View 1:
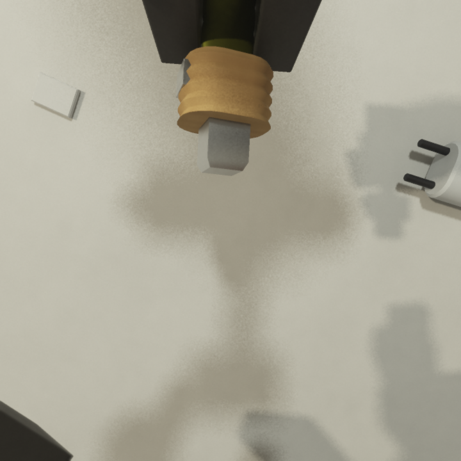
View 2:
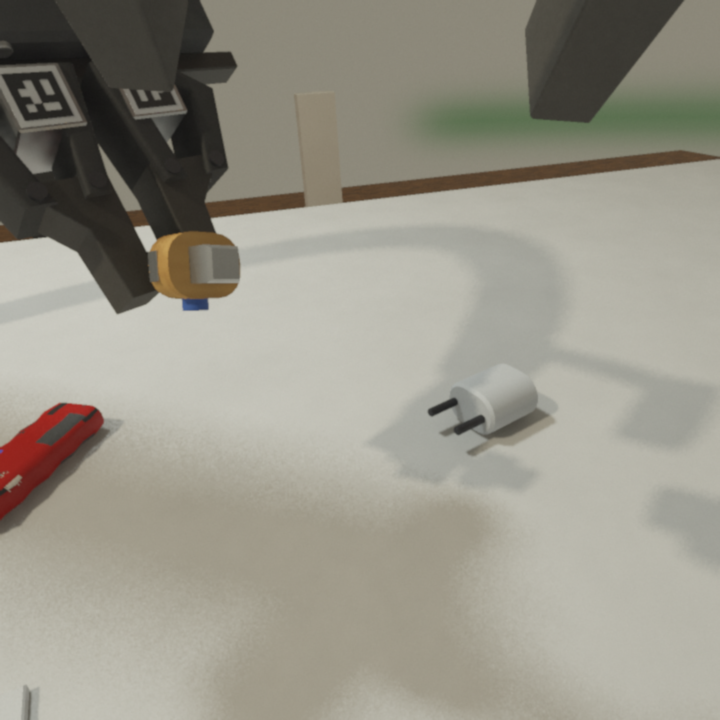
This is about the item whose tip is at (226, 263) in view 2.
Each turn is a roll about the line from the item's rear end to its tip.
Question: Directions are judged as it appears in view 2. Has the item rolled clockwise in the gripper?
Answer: Yes

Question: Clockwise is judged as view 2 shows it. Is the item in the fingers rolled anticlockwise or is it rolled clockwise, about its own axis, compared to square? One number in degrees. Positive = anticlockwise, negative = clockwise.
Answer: -17
